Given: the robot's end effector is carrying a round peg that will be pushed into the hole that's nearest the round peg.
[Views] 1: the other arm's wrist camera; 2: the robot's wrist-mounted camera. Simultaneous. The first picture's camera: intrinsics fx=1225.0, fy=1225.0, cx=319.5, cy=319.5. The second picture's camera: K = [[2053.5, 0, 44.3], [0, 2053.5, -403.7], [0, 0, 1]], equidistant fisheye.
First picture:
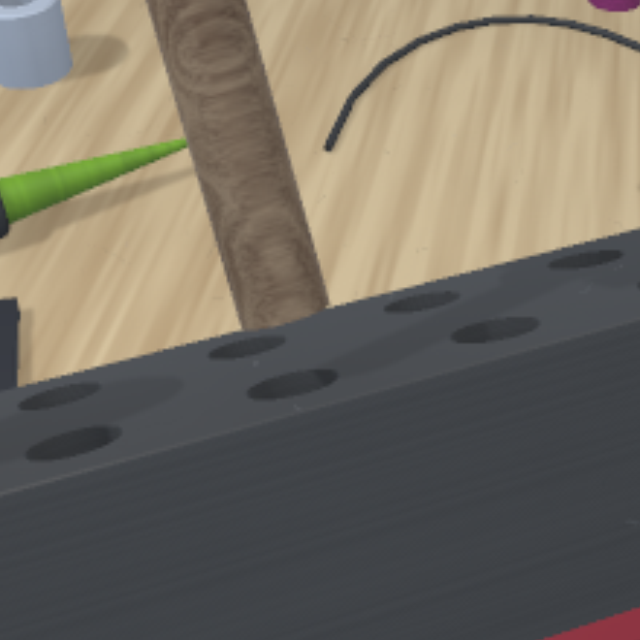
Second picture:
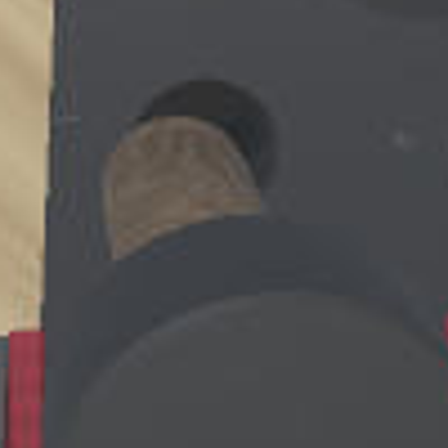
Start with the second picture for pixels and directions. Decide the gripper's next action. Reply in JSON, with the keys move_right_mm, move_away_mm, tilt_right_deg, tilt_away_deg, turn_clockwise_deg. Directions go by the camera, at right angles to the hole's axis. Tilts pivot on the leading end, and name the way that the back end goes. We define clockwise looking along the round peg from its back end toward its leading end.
{"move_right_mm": 2.7, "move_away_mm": 0.1, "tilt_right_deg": -3, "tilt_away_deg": 3, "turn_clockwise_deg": 0}
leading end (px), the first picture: (285, 315)
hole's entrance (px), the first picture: (292, 384)
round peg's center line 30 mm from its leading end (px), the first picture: (218, 79)
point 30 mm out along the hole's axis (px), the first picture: (243, 154)
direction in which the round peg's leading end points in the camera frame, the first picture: [0.26, 0.95, 0.18]
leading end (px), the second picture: (175, 187)
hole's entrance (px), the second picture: (204, 150)
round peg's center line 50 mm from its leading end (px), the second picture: (243, 399)
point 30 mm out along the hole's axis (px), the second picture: (225, 269)
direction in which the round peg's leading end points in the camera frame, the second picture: [-0.01, 0.05, 1.00]
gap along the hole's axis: 0.010 m
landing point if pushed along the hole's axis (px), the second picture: (171, 154)
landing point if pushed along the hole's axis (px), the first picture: (301, 387)
